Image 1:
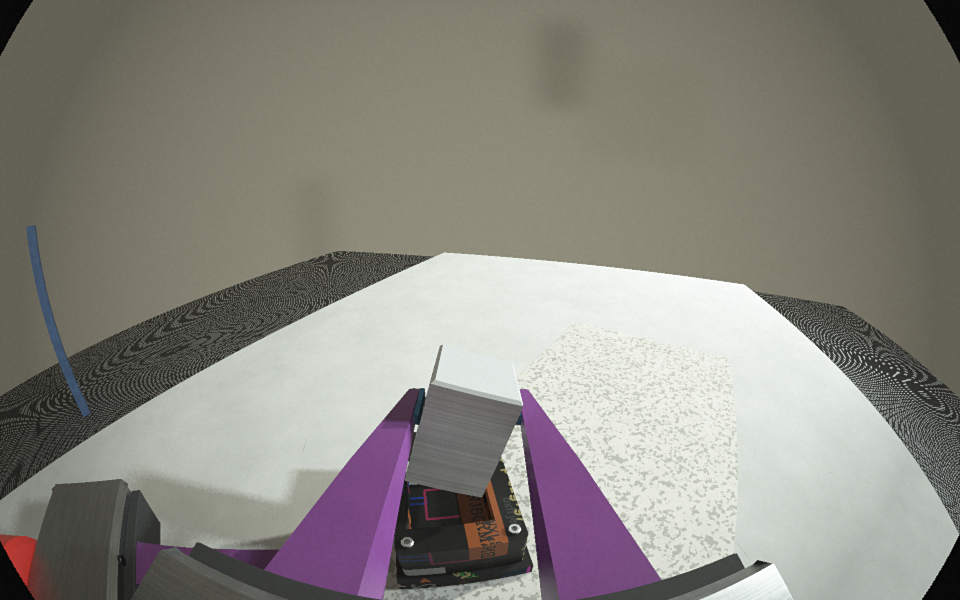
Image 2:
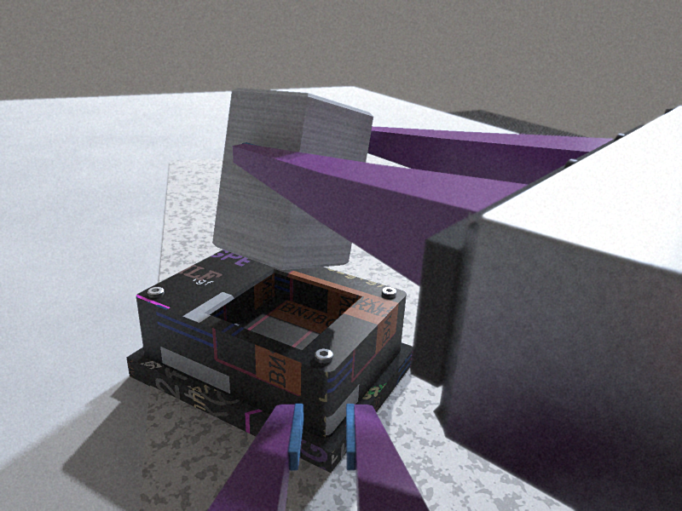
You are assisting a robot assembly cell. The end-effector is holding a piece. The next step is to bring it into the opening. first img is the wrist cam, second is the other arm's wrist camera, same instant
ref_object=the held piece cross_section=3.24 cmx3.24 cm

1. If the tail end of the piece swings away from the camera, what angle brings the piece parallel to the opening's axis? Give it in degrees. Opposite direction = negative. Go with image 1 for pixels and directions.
-2
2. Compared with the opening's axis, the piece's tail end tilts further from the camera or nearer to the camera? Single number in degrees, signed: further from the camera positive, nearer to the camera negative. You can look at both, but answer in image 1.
2
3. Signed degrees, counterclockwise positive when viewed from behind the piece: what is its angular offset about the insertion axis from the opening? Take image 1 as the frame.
-10
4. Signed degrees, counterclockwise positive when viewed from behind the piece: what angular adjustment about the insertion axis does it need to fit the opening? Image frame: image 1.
+10
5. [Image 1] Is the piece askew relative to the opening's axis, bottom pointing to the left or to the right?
Left
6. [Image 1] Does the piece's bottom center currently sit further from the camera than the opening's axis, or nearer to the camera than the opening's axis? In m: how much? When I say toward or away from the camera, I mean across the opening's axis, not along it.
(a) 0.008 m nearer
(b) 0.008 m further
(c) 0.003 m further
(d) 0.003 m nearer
c
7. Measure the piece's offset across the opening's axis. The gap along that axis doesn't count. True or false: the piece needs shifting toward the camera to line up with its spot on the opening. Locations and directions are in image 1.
True
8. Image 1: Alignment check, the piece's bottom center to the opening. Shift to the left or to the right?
Left
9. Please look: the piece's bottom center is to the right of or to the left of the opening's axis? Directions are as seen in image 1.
Right
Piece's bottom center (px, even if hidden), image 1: (445, 465)
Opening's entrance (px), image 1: (445, 493)
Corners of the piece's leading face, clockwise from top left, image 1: (417, 437), (477, 451), (478, 496), (407, 481)
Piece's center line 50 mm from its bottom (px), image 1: (477, 373)
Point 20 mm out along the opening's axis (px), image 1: (443, 466)
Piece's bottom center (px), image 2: (281, 256)
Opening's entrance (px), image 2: (286, 304)
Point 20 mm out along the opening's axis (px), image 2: (286, 251)
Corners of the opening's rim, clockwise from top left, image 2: (208, 312), (274, 270), (358, 296), (301, 347)
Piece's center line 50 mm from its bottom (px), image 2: (303, 104)
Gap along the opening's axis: 0.017 m
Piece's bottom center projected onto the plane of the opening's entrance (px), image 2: (281, 300)
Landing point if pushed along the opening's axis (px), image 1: (447, 488)
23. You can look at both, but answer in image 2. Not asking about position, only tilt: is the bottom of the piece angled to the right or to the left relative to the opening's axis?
Left
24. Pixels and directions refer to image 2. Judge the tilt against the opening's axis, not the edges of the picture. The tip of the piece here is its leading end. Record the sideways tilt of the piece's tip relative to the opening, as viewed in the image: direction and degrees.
Left, 9°
